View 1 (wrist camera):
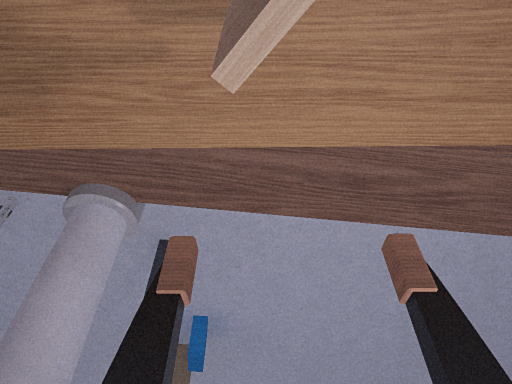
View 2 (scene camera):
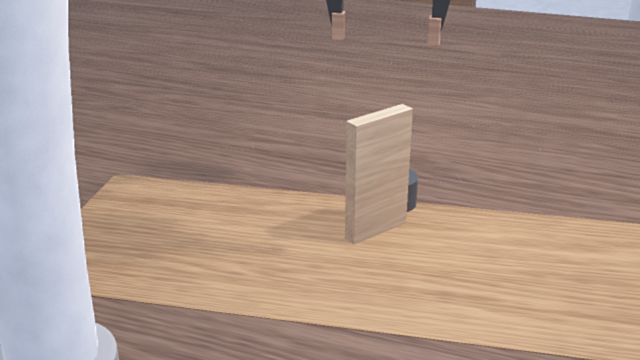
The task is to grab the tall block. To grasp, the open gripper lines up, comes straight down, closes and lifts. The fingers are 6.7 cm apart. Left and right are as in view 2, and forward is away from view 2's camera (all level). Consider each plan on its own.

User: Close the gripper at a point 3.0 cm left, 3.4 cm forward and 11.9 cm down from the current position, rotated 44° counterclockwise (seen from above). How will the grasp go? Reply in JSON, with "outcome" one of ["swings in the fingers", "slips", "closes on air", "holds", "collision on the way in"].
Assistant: {"outcome": "collision on the way in"}

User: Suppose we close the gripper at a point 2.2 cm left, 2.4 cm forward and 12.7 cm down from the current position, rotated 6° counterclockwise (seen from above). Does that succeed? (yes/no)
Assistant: no

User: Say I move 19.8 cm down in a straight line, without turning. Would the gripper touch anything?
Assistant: Yes

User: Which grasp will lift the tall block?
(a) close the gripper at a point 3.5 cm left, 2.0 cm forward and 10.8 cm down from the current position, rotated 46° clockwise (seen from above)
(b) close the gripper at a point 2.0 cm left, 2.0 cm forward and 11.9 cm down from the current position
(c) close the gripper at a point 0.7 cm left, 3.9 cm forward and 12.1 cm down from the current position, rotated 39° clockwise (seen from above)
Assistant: (c)

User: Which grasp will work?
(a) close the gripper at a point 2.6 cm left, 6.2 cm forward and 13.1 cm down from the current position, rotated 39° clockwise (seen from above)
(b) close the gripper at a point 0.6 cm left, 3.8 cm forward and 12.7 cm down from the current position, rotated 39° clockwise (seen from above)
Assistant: (b)

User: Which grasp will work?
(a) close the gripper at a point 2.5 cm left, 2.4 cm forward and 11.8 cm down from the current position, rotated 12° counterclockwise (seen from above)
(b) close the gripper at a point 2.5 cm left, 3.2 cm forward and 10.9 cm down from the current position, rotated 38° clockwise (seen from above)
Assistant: (b)
